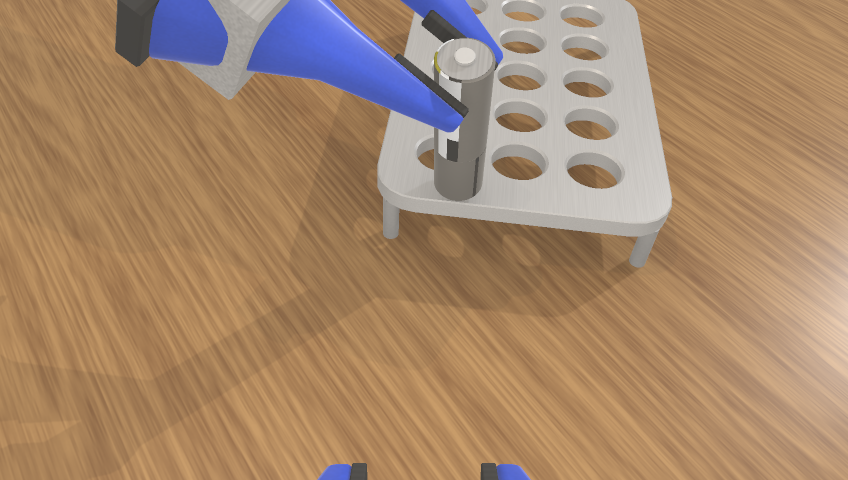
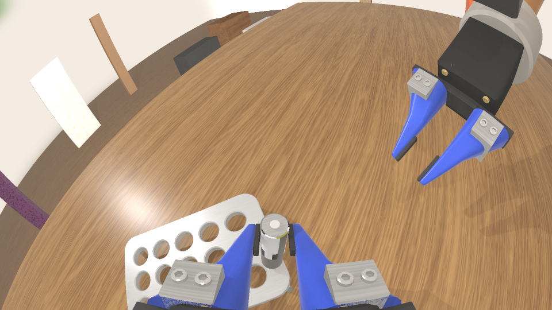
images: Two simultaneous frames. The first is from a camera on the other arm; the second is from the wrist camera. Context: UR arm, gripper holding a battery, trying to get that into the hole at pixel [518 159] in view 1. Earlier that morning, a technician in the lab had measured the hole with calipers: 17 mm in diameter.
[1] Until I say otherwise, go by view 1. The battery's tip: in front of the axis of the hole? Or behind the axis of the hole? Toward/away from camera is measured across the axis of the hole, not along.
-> In front
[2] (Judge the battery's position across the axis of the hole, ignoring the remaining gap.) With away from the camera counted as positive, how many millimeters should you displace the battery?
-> 17 mm
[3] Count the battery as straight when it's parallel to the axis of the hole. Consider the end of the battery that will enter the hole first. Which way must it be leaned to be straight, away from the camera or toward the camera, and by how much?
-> Toward the camera, 14°
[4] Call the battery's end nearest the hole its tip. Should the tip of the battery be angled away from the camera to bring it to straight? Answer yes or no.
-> no
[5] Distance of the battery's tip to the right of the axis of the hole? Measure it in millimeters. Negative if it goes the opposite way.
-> -17
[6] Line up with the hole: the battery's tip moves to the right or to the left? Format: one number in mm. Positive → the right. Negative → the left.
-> 17
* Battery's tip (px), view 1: (458, 181)
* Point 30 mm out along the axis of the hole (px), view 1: (534, 77)
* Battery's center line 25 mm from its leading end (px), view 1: (461, 127)
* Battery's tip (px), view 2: (271, 259)
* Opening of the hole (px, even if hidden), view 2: (243, 246)
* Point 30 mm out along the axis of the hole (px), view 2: (228, 230)
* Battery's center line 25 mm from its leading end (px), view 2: (273, 245)
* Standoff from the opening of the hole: 3 mm
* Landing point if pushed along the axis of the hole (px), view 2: (272, 260)
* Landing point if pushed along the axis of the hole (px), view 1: (457, 187)
